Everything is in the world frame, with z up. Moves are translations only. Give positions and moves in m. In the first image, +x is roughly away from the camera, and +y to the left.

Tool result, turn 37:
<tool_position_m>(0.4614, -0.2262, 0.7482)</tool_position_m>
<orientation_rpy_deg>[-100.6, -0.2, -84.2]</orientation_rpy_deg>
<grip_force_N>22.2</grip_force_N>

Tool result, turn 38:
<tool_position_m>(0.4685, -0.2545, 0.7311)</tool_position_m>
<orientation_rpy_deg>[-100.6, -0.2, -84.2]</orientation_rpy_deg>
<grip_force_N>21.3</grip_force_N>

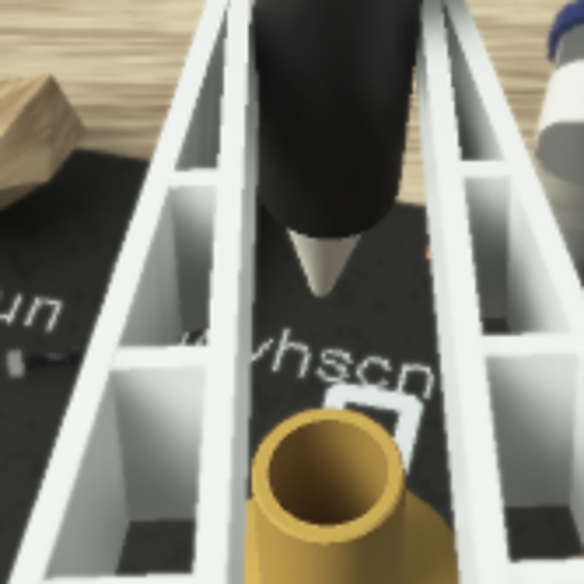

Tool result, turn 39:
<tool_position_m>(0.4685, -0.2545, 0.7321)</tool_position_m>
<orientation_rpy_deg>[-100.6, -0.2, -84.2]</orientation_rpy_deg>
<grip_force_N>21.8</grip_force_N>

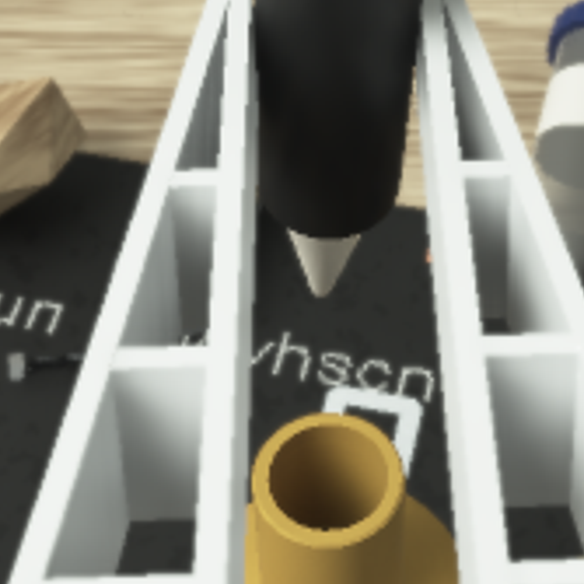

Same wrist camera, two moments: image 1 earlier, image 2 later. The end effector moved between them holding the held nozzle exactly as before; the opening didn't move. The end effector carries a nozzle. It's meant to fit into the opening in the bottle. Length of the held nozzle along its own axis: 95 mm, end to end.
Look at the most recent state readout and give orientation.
[-100.6, -0.2, -84.2]

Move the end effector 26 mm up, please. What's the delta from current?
(0.0000, 0.0000, 0.0260)
